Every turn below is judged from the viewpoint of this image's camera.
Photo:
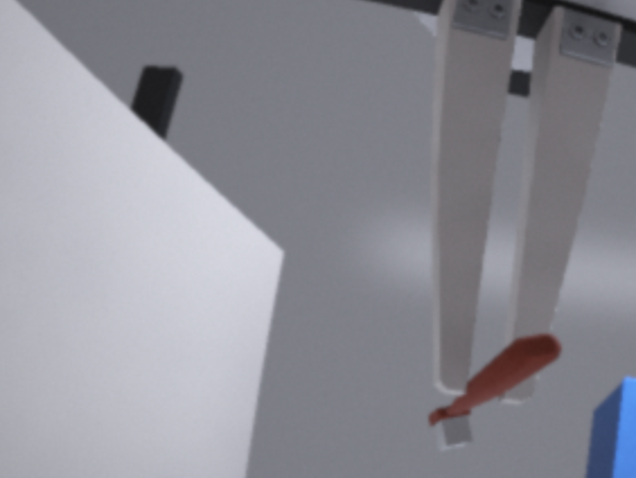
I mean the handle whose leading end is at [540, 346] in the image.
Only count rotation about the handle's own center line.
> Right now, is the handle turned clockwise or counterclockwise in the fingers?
Counterclockwise
